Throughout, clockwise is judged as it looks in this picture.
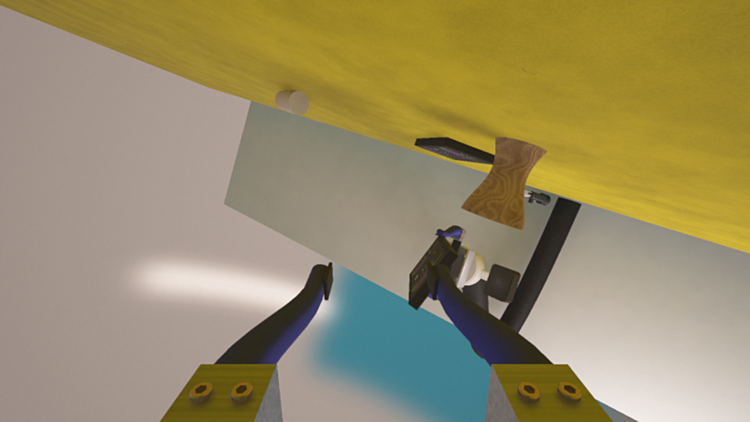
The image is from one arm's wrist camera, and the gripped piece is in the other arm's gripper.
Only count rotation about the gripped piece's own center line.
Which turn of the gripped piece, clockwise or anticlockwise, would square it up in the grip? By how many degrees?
16.5° anticlockwise
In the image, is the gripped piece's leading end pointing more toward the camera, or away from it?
toward
